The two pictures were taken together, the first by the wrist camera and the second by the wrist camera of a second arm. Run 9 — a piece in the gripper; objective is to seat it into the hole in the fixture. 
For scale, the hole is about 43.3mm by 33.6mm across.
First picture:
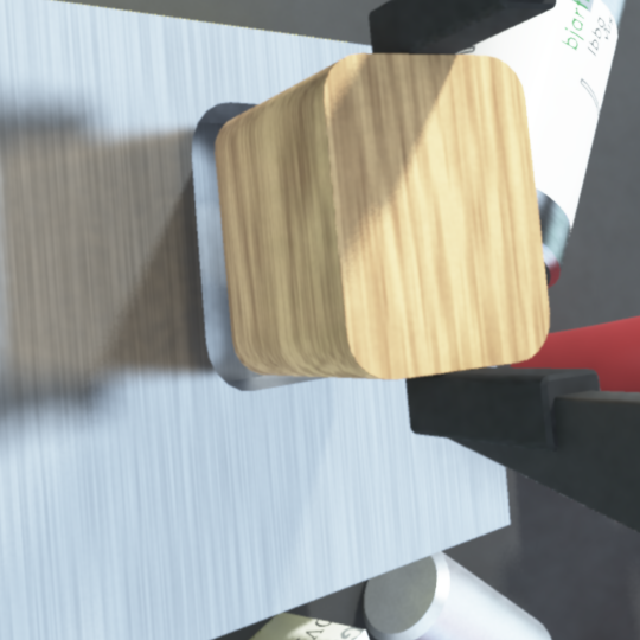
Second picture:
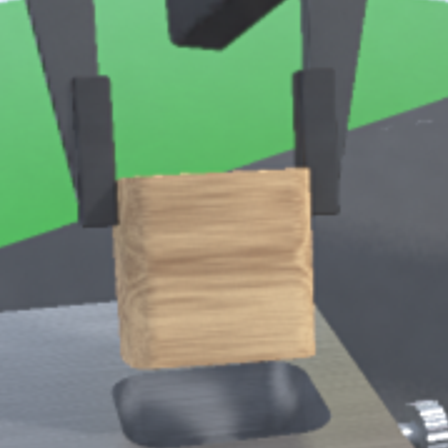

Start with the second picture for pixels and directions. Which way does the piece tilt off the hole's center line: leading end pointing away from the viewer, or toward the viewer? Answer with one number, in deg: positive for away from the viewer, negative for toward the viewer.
-20
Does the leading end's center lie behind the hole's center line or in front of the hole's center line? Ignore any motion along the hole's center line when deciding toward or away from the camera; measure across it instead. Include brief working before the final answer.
The second picture: leading end at x=215, y=356, hole at x=219, y=402
The first picture: leading end at x=312, y=240, hole at x=284, y=244
Let g be the gap along the axis, d the offset away from the second picture's camera, and s the offset to the right in the second picture
s ≈ -0.7 mm
In the second picture it looks 9.5 mm out along the axis: 0.88 g + 0.47 d = 9.5
In the first picture it looks 4.3 mm out along the axis: 0.68 g - 0.71 d + 0.18 s = 4.3
Solving: g = 9.3 mm, d = 2.7 mm
Final answer: Behind
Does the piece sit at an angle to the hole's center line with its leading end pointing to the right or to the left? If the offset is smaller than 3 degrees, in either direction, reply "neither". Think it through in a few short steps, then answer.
Leading end at x=215, y=356
30 mm back along its center line: x=208, y=210
If it were straight, that would be at x=214, y=218
The difference has a component of 6.1 px to the left
At about 5.0 px/mm, that's 6.1 / 5.0 = 1.2 mm
Its rear end leans asin(1.2 / 30) = 2° that way, so its leading end points to the right
Final answer: neither
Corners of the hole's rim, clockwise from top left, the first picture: x=187, y=98, x=347, y=111, x=368, y=370, x=210, y=398
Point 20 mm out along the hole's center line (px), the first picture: x=379, y=233
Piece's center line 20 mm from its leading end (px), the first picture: x=375, y=226
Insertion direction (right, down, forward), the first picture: [-0.73, 0.08, 0.67]
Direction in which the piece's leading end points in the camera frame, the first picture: [-0.46, 0.09, 0.88]
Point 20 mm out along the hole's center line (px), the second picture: x=218, y=314
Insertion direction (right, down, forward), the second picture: [0.02, 0.86, 0.51]
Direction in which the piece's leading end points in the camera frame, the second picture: [0.05, 0.98, 0.19]
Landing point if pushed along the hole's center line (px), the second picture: x=215, y=395
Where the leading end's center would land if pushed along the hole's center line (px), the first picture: x=270, y=245
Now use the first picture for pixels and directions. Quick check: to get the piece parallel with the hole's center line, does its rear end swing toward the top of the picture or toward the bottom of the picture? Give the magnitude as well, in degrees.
3 degrees down
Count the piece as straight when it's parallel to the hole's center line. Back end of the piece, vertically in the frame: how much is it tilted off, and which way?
3°, up
